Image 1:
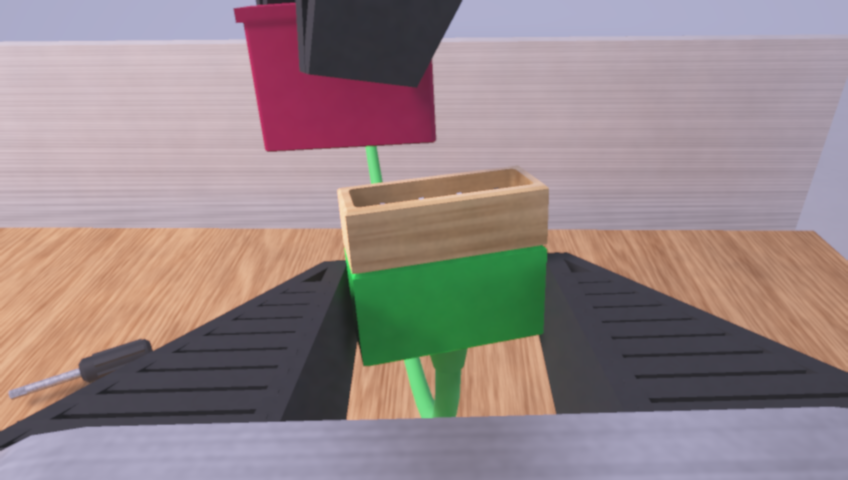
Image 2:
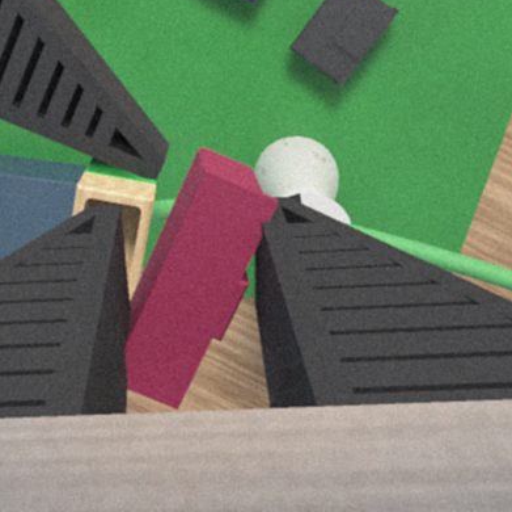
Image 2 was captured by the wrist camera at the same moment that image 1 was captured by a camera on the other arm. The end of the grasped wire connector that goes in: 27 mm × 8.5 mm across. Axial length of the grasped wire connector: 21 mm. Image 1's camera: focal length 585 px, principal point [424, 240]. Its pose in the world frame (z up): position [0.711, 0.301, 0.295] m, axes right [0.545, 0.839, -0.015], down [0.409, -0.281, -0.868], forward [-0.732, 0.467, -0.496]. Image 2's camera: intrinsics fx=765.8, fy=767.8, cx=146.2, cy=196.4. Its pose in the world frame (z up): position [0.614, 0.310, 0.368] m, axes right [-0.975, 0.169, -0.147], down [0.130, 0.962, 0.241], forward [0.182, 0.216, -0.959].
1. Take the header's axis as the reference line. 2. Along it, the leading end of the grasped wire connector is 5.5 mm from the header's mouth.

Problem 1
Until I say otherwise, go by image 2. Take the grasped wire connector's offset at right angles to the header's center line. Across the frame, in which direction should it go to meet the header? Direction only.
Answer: left
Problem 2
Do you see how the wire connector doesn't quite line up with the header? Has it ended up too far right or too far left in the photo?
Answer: It's ended up too far right.
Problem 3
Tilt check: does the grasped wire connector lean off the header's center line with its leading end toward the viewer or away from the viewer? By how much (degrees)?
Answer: 0.0 degrees
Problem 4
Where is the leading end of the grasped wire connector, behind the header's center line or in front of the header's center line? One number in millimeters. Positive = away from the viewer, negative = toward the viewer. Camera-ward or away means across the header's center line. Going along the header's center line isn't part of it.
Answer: -11
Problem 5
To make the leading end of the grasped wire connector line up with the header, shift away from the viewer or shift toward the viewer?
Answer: away
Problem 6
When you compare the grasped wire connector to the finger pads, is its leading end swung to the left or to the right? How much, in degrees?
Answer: 0.0 degrees
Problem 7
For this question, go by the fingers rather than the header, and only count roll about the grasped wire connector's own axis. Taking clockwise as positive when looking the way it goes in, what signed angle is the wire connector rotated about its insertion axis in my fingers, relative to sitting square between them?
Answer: 26.6°
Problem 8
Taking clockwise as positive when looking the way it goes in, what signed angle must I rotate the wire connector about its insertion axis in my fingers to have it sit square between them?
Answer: -26.6°
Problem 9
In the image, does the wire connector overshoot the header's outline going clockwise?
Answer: Yes.
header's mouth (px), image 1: [440, 186]
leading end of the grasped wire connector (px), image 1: [353, 141]
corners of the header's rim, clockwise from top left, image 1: [347, 189], [514, 168], [535, 184], [354, 208]
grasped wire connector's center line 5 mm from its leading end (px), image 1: [349, 110]
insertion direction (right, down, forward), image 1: [0.06, 0.91, 0.41]
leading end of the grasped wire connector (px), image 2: [188, 241]
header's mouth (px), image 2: [99, 286]
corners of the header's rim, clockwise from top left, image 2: [85, 197], [142, 207], [113, 370], [59, 360]
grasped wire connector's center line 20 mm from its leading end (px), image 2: [191, 292]
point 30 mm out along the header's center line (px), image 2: [74, 378]
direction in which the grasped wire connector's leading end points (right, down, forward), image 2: [0.04, -0.24, 0.97]
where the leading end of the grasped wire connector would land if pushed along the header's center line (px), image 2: [188, 230]
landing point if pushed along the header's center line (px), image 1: [356, 173]
